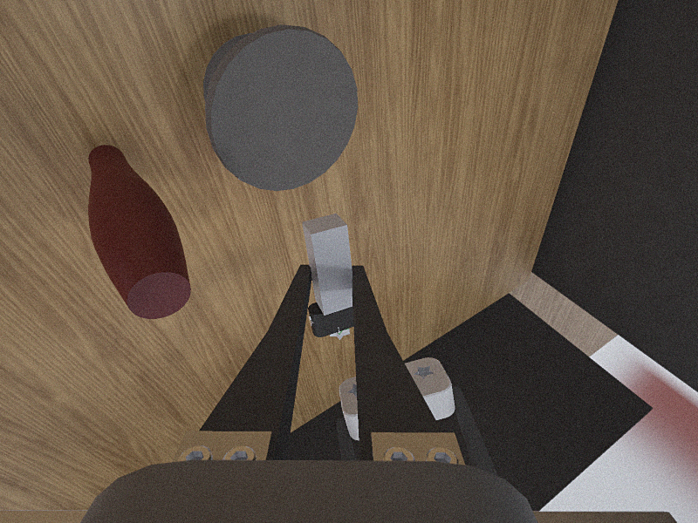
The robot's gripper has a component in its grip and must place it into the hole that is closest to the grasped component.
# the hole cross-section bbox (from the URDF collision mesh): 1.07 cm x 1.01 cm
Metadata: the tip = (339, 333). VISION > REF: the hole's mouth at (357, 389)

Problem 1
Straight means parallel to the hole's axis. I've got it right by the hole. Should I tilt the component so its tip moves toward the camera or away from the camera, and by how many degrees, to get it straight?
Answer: Tip toward the camera, 9.9°
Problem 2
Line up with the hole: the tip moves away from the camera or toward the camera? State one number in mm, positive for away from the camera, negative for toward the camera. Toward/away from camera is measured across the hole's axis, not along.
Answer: 0
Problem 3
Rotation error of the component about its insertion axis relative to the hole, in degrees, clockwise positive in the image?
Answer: -12.7
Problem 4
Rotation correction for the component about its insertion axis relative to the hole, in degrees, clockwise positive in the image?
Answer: +12.7
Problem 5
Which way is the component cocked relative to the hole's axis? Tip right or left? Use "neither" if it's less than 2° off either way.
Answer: left
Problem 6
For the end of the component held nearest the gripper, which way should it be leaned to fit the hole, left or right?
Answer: left
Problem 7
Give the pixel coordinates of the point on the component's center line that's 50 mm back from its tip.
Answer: (326, 241)
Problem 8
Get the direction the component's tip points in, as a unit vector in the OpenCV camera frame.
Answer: [0.09, 0.84, 0.53]
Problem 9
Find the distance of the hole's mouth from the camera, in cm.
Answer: 21.9 cm
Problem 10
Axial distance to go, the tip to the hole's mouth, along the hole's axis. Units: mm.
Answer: 35 mm
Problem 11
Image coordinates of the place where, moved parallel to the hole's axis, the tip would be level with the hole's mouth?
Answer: (355, 390)
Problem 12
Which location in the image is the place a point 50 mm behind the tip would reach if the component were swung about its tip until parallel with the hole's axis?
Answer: (313, 236)
